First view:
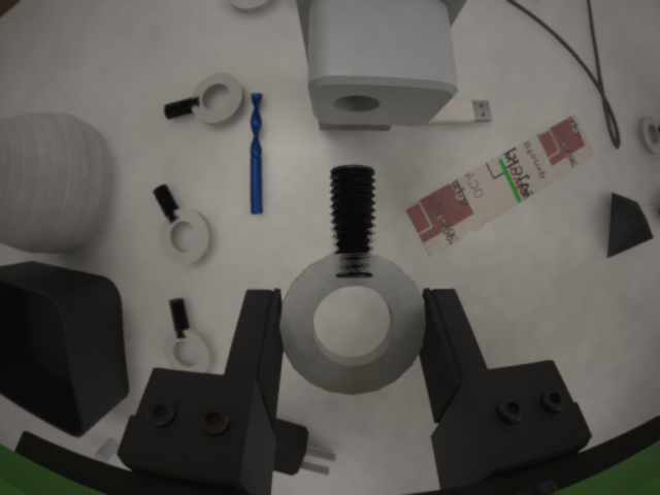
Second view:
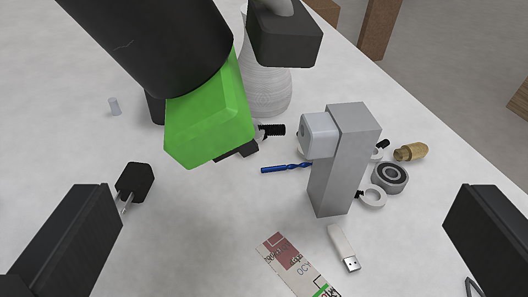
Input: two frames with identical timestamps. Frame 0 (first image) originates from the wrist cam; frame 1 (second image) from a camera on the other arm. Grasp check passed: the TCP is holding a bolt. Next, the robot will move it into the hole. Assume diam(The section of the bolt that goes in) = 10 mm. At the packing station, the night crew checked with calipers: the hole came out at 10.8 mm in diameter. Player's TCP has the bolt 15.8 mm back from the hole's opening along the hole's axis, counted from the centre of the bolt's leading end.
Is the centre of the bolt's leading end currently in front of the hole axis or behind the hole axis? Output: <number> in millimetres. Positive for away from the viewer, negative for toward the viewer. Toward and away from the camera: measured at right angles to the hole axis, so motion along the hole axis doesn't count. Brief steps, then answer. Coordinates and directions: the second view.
The second view: tip at [284, 129], hole at [302, 130]
The first view: tip at [352, 170], hole at [356, 104]
Let g be the gap along the axis, d the offset away from the second view's camera, and s the offset downward in the second view
s ≈ -2.0 mm
In the second view it looks 15.0 mm out along the axis: 0.96 g + 0.3 d = 15.0
In the first view it looks -1.0 mm across the axis (right is positive): -0.79 d + 0.62 s = -1.0
Solving: g = 15.7 mm, d = -0.3 mm
=> -0.3
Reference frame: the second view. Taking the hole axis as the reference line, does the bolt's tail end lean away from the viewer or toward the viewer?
Toward
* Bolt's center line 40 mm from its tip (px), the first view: [352, 355]
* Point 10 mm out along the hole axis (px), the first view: [357, 145]
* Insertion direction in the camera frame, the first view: [0.00, -1.00, -0.09]
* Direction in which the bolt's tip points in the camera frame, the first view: [0.00, -1.00, -0.01]
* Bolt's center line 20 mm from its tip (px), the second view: [260, 130]
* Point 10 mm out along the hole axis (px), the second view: [290, 131]
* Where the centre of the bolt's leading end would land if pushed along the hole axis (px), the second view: [302, 128]
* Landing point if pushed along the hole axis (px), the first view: [351, 101]
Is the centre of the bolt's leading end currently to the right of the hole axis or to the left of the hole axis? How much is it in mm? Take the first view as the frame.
Left, 1.0 mm
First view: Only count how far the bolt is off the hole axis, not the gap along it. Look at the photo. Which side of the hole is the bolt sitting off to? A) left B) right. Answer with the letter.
A
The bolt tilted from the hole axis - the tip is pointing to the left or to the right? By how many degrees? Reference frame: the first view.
Left, 1 degree
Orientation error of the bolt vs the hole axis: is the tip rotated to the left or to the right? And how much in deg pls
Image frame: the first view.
Left, 1 degree
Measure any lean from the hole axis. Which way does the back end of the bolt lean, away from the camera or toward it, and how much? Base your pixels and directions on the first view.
Toward the camera, 5 degrees.
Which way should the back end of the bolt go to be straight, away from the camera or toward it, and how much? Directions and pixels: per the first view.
Away from the camera, 5 degrees.
